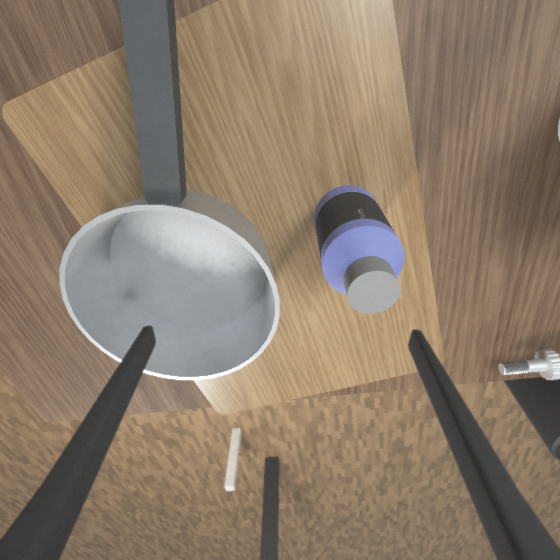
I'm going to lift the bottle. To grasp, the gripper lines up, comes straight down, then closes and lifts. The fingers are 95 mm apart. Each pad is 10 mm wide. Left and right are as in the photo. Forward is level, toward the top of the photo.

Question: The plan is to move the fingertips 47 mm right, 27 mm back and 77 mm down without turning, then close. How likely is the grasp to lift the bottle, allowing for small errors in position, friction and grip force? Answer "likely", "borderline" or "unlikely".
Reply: borderline
